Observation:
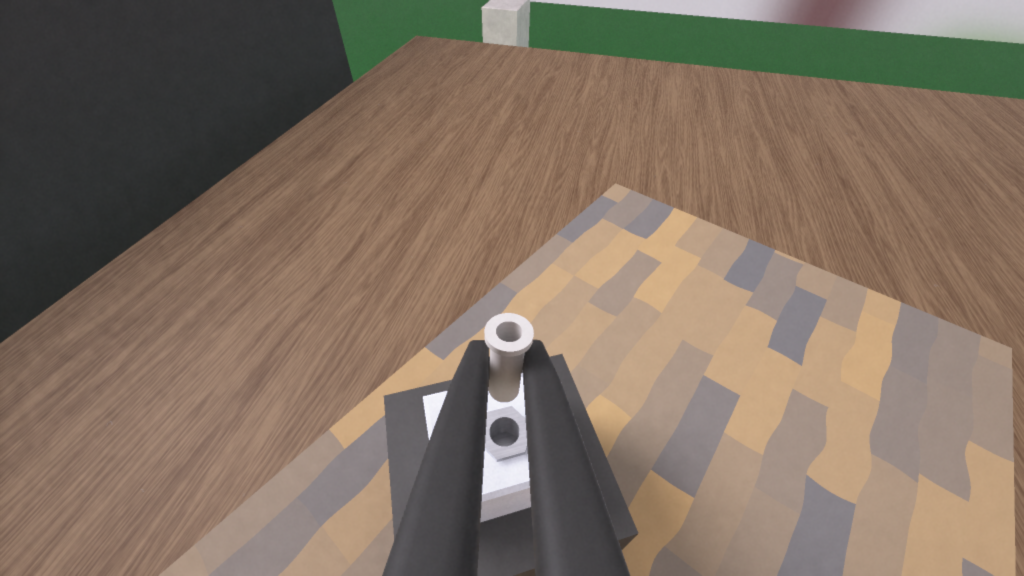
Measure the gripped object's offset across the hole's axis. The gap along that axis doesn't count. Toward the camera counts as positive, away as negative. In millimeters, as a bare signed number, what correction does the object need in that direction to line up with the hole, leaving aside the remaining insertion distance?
-1.6

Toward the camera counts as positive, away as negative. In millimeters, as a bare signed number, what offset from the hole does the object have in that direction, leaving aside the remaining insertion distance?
1.6

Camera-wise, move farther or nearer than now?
Farther

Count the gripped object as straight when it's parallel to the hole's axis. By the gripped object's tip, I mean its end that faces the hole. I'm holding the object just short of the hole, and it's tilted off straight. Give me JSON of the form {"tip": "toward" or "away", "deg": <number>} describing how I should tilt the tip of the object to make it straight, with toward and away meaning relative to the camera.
{"tip": "away", "deg": 3}

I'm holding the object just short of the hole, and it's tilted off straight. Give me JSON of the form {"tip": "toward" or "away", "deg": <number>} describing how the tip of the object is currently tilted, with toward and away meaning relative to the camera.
{"tip": "toward", "deg": 3}

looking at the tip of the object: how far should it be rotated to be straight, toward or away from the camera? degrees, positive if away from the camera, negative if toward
+3°

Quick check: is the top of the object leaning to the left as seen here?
No.

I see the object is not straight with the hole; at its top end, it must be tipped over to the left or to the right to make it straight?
It must be tipped to the left.
